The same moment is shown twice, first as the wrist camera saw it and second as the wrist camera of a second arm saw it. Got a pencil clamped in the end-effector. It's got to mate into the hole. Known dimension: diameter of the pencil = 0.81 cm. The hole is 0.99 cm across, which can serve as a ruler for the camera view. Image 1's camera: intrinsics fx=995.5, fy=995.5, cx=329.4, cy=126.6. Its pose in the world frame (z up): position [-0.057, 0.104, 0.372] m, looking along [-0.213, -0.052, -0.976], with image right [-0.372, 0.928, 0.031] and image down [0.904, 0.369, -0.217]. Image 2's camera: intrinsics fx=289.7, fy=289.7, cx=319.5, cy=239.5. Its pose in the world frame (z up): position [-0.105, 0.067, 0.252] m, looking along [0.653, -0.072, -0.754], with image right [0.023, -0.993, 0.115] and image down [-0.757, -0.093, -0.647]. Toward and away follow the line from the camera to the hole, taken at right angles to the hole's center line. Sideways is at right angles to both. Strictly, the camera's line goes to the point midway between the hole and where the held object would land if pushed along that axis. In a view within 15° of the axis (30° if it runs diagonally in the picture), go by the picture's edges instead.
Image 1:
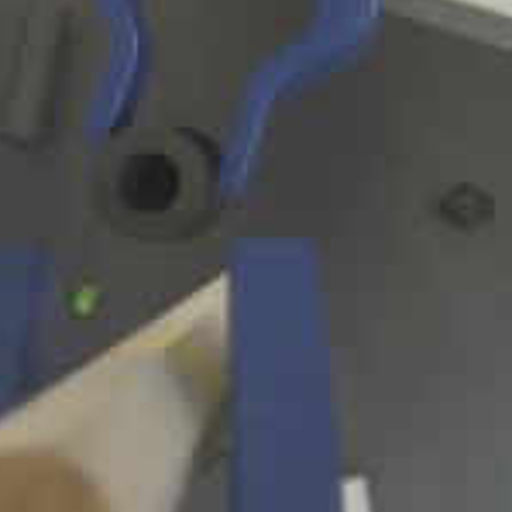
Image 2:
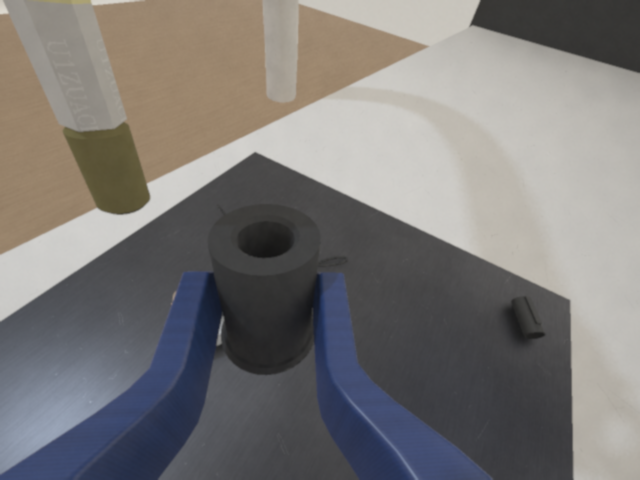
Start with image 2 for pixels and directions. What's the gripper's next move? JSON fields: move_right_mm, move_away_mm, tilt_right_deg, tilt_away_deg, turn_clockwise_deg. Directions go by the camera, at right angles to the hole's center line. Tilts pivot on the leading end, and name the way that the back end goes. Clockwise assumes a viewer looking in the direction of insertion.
{"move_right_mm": 20.7, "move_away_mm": -14.6, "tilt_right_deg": -1, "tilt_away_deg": 0, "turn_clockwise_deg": 0}
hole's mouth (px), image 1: (148, 182)
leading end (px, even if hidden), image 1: (283, 266)
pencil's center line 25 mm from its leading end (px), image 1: (269, 281)
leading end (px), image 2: (126, 204)
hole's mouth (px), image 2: (265, 234)
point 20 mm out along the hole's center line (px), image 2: (260, 112)
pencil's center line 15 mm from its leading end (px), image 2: (92, 116)
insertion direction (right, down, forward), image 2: [-0.09, 0.76, 0.64]
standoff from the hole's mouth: 0.0009 m
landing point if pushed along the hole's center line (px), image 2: (127, 209)
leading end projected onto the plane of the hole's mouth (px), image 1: (283, 266)
